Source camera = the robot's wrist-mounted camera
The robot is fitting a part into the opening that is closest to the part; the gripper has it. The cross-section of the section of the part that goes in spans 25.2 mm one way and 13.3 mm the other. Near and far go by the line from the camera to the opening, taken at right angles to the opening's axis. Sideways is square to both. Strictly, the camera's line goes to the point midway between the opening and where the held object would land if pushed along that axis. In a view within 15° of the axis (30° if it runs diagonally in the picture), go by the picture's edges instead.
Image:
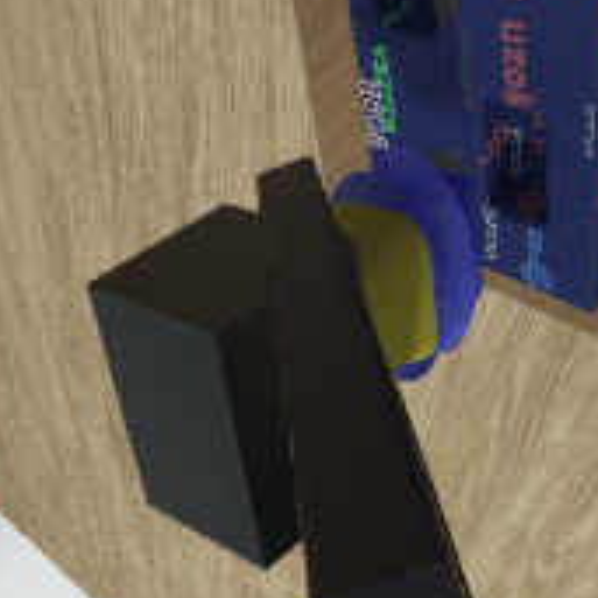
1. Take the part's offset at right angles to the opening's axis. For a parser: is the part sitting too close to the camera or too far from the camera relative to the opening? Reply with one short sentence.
It is too far from the camera.

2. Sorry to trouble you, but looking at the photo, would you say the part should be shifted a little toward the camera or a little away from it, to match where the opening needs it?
toward

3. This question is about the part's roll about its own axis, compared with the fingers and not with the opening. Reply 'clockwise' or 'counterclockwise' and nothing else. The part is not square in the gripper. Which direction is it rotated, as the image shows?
clockwise

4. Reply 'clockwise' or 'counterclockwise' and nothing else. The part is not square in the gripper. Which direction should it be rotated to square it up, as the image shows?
counterclockwise

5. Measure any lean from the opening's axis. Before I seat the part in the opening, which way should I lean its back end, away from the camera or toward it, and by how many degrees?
Away from the camera, by 8.8 degrees.

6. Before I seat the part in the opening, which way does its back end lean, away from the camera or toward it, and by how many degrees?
Toward the camera, by 8.8 degrees.

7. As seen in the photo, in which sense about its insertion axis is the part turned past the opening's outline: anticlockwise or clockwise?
anticlockwise

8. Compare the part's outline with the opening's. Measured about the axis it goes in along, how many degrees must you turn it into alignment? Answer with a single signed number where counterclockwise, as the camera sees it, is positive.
-9.8 degrees

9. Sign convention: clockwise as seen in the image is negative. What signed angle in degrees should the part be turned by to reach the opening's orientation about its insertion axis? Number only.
-9.8

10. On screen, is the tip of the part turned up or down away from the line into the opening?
down

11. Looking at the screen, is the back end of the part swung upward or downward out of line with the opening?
upward
